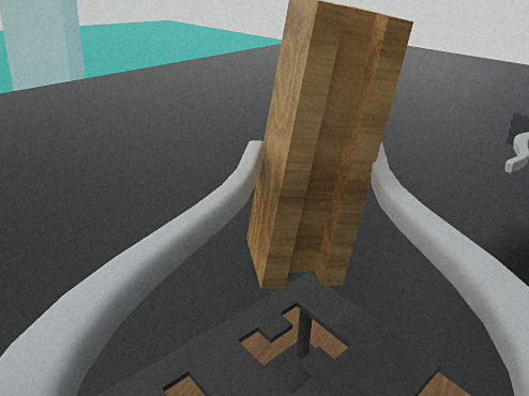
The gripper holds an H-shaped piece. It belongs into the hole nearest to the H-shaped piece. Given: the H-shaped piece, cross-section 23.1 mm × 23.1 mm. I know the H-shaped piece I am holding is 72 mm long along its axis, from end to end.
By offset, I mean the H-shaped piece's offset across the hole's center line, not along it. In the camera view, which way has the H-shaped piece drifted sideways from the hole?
To the left
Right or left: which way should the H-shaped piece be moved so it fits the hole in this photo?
right
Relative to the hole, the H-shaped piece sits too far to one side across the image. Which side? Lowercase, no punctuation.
left
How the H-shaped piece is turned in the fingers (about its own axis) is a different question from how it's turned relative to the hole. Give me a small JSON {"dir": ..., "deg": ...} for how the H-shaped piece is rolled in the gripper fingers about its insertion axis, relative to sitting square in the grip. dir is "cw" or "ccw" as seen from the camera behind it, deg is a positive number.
{"dir": "ccw", "deg": 20}
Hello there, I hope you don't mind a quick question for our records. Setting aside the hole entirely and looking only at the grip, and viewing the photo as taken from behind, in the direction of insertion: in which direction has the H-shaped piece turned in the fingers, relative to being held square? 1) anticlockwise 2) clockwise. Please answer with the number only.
1
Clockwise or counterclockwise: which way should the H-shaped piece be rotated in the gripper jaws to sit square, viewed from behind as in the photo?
Clockwise
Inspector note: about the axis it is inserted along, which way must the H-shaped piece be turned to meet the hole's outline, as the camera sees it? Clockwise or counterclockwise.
counterclockwise
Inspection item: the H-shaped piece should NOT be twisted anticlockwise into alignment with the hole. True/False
False
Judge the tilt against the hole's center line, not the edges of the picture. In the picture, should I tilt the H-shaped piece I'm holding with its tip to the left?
No
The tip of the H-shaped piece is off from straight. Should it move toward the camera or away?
away
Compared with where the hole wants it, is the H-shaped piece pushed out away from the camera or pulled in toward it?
Pushed out
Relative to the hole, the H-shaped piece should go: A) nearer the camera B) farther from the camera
A
